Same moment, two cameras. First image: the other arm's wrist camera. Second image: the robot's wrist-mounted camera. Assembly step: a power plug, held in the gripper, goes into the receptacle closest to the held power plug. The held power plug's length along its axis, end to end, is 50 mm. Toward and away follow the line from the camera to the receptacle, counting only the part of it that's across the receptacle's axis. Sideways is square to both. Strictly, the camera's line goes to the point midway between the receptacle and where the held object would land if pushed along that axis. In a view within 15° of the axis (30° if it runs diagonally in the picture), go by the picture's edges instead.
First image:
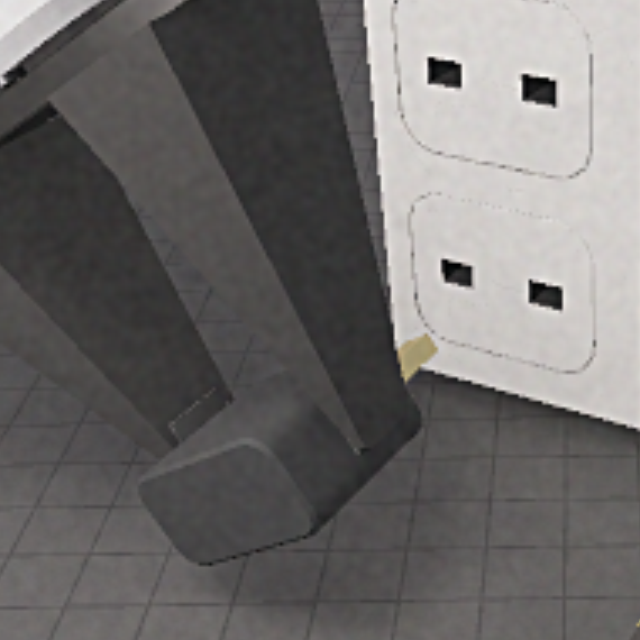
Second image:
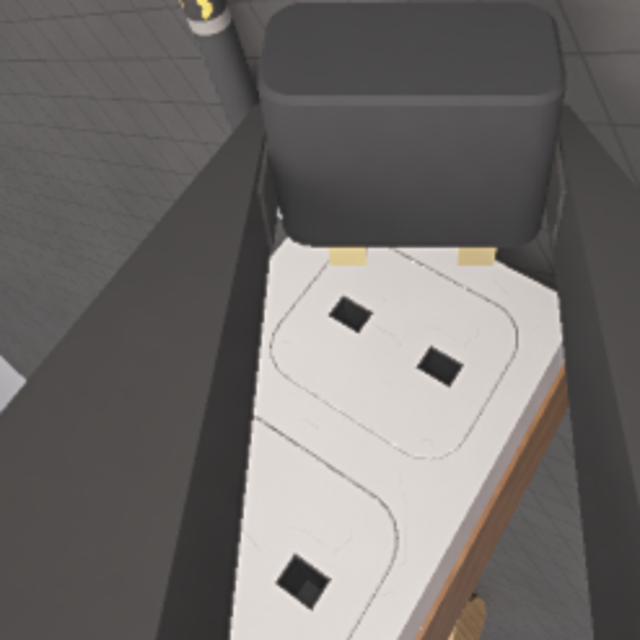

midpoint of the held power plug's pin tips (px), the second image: x=411, y=257
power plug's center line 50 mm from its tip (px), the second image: x=411, y=47
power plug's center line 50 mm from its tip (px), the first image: x=221, y=507
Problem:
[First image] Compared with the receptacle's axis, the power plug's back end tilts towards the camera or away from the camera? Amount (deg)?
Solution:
away, 3 degrees
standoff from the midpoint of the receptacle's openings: 35.1 mm
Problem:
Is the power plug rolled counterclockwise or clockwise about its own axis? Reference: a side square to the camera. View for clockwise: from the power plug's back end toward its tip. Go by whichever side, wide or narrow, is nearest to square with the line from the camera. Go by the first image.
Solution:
clockwise
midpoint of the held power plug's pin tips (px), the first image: x=387, y=358
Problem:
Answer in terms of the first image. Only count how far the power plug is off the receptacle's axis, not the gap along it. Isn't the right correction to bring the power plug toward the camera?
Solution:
Yes
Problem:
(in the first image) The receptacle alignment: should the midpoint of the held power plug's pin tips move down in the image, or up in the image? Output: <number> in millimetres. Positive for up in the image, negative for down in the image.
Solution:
-2.7
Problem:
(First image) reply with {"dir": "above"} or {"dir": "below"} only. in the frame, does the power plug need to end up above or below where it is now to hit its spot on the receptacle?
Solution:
{"dir": "below"}
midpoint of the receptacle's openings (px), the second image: x=394, y=339
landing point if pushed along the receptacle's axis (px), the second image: x=417, y=346
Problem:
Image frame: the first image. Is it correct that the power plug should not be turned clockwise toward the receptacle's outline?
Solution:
No
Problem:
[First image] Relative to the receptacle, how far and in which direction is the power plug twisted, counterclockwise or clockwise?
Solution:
It's twisted 32° counterclockwise.
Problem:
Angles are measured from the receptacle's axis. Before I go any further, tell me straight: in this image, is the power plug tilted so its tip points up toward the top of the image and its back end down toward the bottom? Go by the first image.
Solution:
Yes
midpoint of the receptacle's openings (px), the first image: x=500, y=284
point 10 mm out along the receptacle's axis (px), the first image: x=476, y=304
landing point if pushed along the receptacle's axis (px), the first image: x=481, y=284
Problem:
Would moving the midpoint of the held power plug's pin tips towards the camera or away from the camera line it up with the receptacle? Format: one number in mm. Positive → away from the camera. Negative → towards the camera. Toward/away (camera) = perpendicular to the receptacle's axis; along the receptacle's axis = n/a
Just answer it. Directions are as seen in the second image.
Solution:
+2.1
